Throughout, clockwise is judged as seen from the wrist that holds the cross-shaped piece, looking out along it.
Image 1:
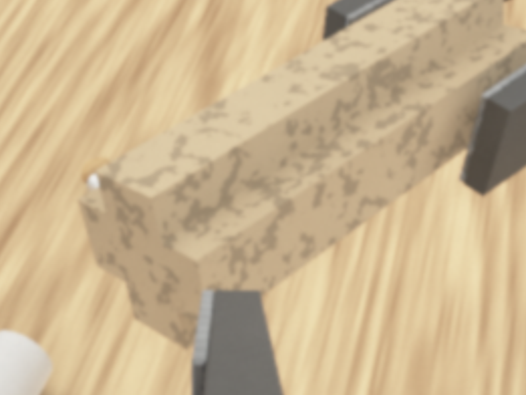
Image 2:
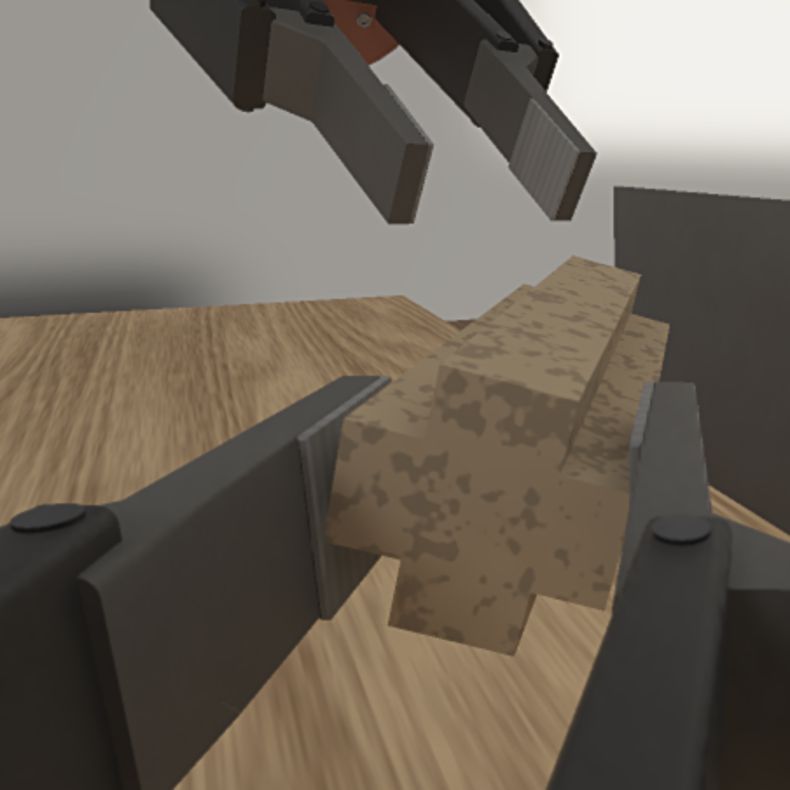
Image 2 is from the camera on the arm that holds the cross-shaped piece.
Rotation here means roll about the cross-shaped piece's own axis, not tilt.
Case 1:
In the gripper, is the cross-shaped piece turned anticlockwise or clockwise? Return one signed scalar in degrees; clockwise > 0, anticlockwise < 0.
15
